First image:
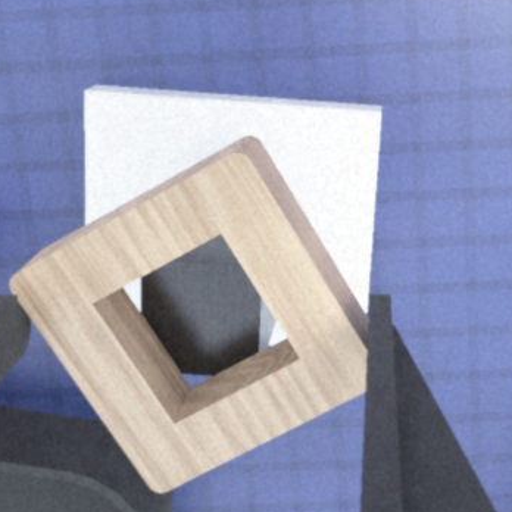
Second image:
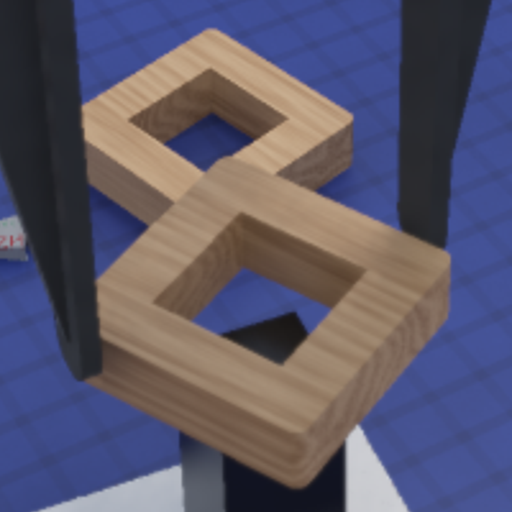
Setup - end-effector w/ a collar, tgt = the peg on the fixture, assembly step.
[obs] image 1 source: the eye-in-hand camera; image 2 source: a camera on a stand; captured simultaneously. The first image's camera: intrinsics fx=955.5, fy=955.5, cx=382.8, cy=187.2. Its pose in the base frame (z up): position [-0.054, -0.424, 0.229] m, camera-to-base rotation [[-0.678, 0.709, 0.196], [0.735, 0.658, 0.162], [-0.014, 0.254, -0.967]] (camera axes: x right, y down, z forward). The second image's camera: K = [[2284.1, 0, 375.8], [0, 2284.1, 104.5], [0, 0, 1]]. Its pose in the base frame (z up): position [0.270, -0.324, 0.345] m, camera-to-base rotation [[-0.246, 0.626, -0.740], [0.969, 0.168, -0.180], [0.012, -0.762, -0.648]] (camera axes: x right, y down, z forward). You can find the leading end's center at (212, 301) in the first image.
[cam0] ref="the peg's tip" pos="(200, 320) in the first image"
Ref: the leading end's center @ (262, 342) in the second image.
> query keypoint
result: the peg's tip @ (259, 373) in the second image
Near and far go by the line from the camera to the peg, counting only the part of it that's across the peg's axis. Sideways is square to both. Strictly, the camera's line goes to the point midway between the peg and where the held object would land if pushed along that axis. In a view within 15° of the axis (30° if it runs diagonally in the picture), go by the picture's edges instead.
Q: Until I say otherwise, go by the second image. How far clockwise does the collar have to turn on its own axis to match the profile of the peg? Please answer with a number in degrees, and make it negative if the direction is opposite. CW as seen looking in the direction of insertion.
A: 33
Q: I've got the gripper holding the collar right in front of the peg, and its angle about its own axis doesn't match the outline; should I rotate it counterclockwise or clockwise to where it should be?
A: Rotate it 33° clockwise.
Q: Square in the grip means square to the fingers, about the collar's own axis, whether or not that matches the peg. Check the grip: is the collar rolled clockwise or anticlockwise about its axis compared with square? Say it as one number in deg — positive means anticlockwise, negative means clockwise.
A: 29
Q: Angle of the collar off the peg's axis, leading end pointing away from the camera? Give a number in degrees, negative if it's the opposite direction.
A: 1
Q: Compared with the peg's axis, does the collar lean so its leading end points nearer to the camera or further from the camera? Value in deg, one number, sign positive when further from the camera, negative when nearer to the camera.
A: 1
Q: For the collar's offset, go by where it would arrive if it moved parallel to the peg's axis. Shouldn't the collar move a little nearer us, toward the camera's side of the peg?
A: Yes
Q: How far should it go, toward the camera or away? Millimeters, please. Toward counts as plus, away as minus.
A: +5 mm
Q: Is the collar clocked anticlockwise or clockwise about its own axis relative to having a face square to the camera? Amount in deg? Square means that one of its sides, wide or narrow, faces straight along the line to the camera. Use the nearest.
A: 36° clockwise
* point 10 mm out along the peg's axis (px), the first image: (188, 342)
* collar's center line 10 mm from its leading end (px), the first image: (201, 323)
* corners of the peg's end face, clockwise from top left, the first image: (140, 259), (262, 268), (257, 379), (139, 371)
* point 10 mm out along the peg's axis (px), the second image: (258, 332)
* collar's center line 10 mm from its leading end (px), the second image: (261, 300)
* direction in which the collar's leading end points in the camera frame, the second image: [-0.01, 0.75, 0.66]
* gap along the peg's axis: 0.2 cm
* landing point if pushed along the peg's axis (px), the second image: (262, 350)
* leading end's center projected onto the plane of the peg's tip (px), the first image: (214, 297)
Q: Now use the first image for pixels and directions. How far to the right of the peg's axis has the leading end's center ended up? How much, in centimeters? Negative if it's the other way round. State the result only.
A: 0.0
